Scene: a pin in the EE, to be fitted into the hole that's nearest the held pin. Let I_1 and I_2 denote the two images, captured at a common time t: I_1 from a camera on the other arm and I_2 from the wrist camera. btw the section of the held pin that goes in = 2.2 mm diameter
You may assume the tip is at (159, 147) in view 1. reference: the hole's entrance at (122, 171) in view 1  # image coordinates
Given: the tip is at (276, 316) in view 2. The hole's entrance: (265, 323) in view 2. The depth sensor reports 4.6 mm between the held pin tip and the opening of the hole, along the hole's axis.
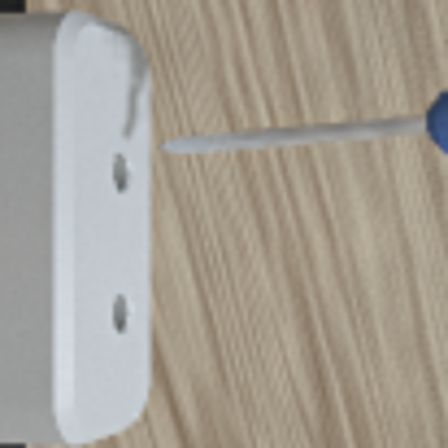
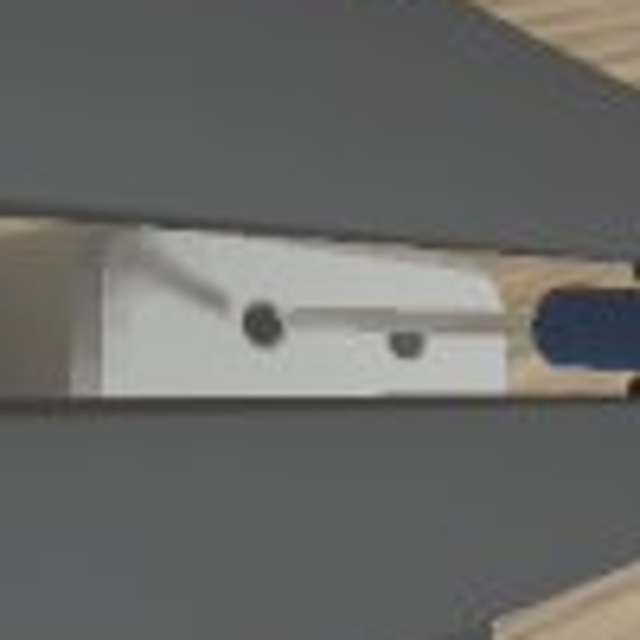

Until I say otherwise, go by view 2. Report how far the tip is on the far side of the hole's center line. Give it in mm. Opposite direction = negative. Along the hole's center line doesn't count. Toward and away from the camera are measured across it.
-2.8

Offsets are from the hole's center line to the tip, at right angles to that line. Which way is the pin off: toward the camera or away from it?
Toward the camera, 2.8 mm.

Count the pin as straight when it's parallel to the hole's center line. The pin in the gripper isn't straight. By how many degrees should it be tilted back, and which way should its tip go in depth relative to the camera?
5°, tip toward the camera

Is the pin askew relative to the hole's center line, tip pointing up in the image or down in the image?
up

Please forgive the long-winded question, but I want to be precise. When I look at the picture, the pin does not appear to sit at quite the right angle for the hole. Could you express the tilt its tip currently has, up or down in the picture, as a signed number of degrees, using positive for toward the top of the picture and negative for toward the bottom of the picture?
+7°
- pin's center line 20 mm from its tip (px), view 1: (314, 134)
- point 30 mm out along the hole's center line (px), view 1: (369, 170)
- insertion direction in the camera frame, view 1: [-0.99, 0.00, 0.15]
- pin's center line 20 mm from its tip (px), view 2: (431, 322)
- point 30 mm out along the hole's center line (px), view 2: (515, 287)
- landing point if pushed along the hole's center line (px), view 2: (239, 322)
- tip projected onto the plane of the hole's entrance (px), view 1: (122, 147)

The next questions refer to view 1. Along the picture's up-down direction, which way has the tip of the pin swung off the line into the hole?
Downward

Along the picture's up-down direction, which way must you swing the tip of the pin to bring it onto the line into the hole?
Upward
